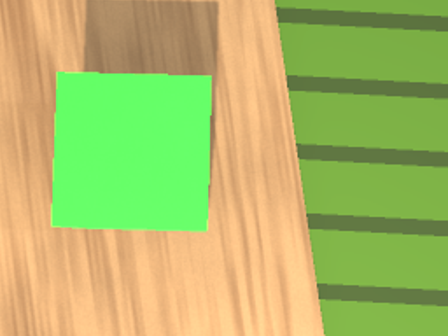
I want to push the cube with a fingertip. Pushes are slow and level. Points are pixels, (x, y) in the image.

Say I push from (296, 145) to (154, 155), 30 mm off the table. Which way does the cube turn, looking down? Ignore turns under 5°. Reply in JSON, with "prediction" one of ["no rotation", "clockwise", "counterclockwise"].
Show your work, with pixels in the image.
In the image, it goes mostly left.
The center of mass is at (139, 160). Projected to the push's height, it's at (136, 155).
The push's line passes through the center of mass.
Pushing left, through the center of mass, slides it with almost no turn.
Answer: {"prediction": "no rotation"}
